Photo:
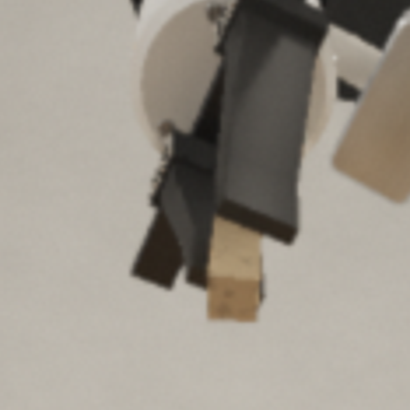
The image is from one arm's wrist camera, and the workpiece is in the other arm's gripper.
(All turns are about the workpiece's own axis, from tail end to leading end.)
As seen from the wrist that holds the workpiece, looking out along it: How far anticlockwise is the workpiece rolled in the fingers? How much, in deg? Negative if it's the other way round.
-21

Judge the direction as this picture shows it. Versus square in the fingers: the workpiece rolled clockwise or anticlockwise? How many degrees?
21 deg anticlockwise
